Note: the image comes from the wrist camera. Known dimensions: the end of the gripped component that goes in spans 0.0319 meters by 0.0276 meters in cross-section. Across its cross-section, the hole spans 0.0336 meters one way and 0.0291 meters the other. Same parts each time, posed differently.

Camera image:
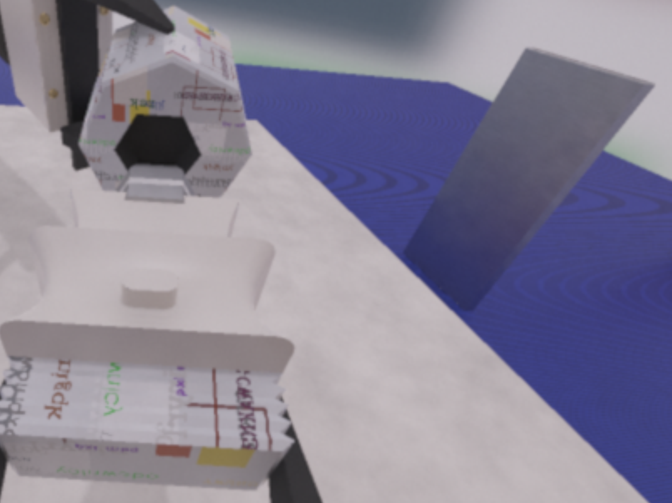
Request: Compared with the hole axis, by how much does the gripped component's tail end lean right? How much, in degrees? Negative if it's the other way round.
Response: 0

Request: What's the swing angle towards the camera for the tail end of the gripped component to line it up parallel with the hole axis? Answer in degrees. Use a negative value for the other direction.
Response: 0

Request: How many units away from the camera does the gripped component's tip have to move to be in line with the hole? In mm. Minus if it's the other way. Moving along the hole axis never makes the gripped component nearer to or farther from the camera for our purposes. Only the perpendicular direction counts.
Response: 0.0
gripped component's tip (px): (155, 194)

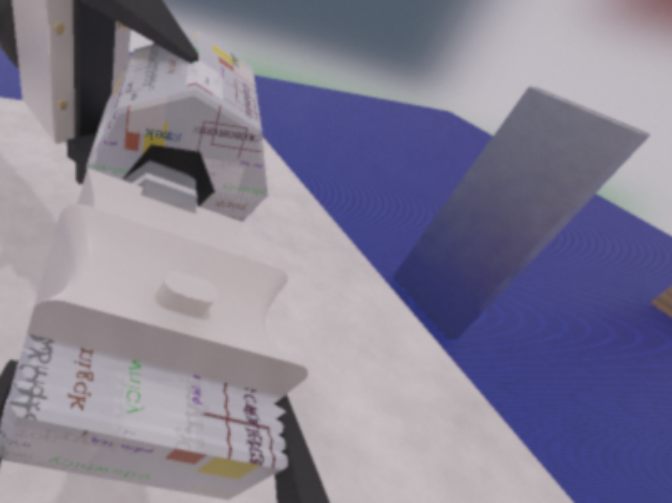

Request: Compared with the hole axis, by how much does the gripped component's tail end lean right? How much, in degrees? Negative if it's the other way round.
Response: 3

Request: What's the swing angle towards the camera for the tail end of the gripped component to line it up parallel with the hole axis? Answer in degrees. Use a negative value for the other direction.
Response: 0

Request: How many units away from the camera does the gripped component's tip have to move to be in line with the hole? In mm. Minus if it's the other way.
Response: 2.0
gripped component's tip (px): (156, 194)

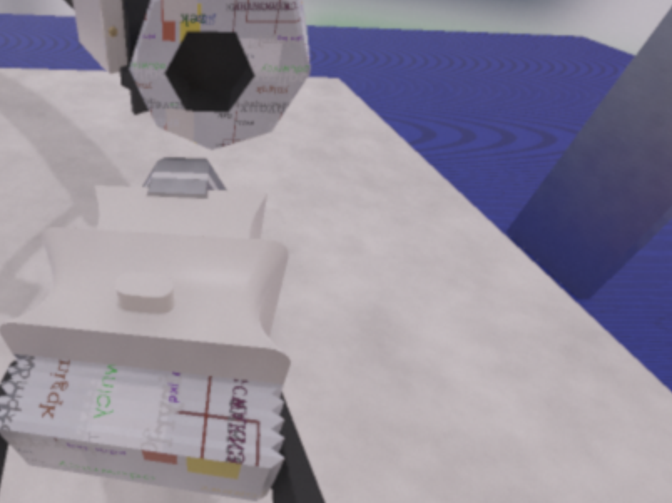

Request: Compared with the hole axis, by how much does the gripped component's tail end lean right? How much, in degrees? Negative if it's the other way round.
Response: 0

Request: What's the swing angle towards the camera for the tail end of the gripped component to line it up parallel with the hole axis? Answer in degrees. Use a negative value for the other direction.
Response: 0

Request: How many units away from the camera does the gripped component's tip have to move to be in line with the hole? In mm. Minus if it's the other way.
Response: -14.5
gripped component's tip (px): (186, 187)

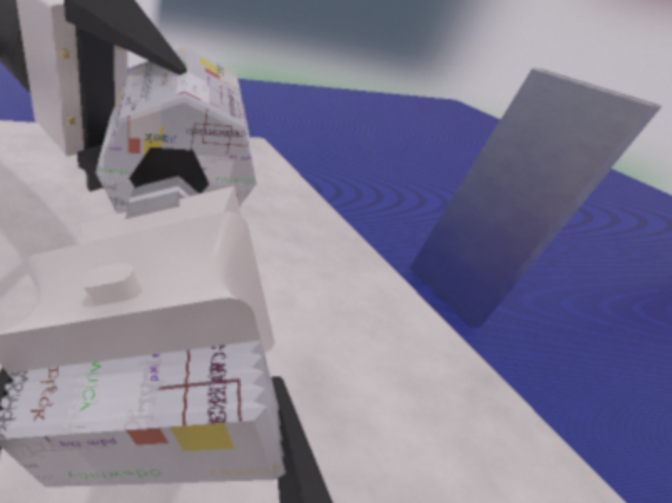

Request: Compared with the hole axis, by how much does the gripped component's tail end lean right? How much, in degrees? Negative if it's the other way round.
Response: -3

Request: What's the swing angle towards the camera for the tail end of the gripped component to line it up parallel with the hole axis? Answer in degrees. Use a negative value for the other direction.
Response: -3

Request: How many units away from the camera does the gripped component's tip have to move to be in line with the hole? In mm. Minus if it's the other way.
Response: 8.4
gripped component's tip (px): (169, 209)

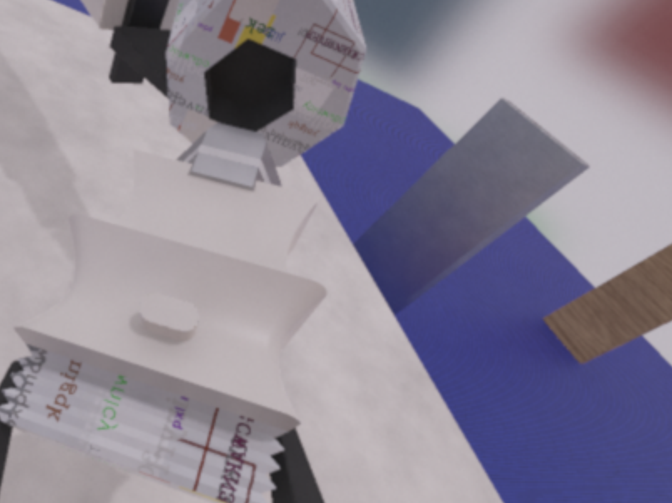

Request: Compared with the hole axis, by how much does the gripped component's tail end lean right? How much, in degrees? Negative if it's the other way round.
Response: -12

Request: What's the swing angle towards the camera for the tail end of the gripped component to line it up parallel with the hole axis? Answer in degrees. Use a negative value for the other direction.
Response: 9

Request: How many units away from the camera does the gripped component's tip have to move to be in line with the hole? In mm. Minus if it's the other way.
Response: -2.1
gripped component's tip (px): (233, 157)

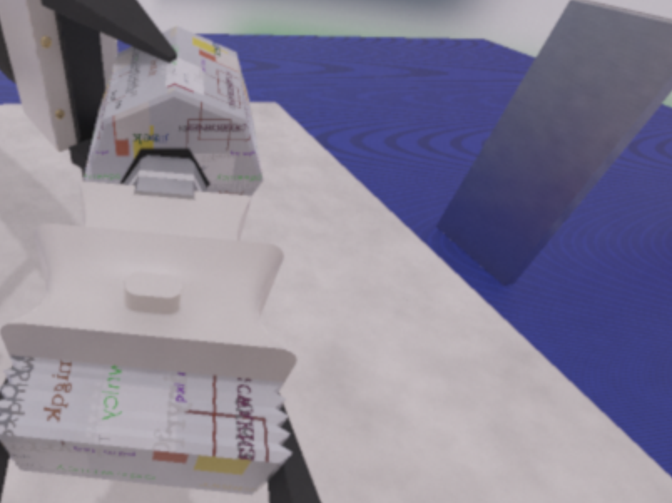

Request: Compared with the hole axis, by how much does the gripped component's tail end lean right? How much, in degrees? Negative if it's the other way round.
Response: -2

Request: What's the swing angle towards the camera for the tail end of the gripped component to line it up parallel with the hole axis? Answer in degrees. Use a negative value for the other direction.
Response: 0

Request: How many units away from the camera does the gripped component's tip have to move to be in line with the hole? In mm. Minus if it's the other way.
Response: 8.8
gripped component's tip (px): (166, 186)

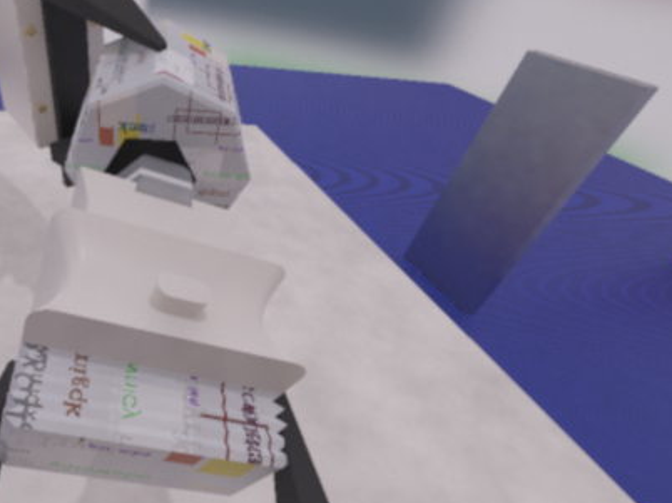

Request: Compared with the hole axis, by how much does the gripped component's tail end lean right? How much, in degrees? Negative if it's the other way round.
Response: 1

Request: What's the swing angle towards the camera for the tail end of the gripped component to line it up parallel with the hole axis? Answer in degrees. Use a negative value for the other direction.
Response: 2

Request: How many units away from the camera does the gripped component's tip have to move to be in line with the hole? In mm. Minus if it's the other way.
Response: 2.2
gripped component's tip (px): (152, 187)

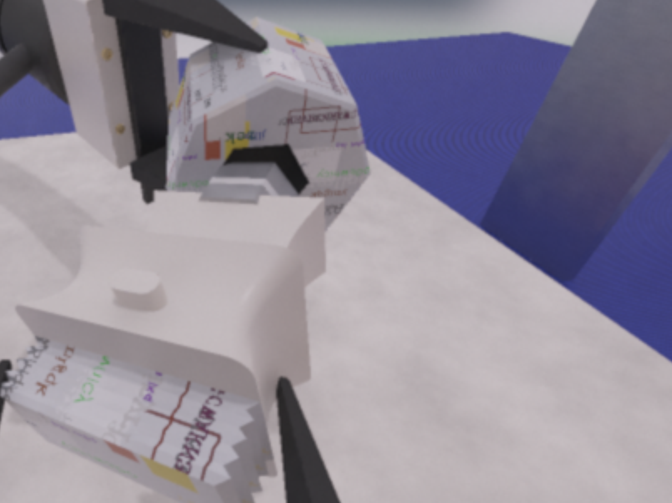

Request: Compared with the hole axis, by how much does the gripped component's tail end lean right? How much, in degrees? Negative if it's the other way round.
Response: -25

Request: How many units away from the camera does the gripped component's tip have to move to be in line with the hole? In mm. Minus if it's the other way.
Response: 2.3
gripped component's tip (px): (257, 194)
